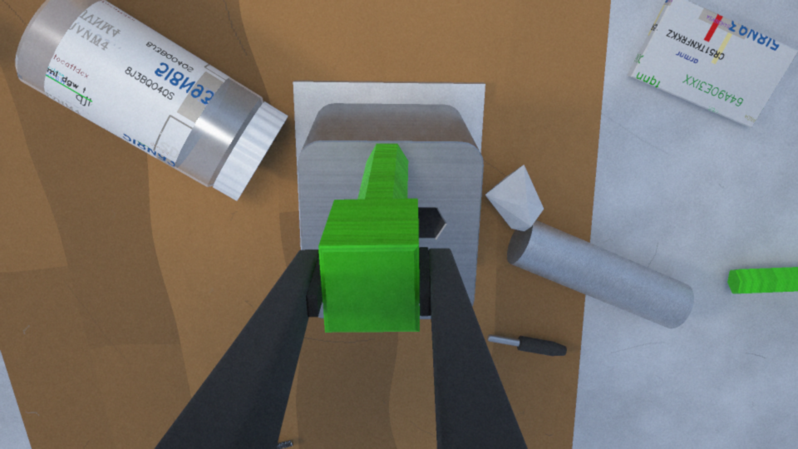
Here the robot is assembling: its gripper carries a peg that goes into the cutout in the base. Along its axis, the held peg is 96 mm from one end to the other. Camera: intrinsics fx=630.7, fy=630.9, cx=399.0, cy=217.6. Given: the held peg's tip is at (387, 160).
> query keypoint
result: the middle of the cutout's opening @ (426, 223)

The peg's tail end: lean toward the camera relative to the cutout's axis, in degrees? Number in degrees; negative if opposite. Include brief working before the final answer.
If it were straight, the peg would be seen about 17° from end-on
It's seen about 17° from end-on
Its tail end leans 17 - 17 = 0°
Answer: 0
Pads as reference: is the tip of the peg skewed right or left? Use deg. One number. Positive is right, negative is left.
0
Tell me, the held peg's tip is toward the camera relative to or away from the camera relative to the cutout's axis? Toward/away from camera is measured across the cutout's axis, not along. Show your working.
Tip at (387, 160), cutout at (426, 223)
Gap along the axis ≈ 15.3 mm
Pushed straight in, it lands at (387, 148)
Its miss has a component of 79.2 px toward the camera
Scale that way ≈ 2.49 px/mm
Offset = 79.2 / 2.49 = 31.8 mm
Answer: toward
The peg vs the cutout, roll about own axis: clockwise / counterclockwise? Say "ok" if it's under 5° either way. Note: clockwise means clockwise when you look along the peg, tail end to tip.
ok
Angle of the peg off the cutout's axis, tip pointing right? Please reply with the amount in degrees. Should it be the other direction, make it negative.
+3
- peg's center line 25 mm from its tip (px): (384, 183)
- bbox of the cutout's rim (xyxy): [408, 208, 444, 238]
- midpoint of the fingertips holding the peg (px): (375, 256)
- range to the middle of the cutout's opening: 24.6 cm
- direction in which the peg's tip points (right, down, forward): [0.02, -0.37, 0.93]
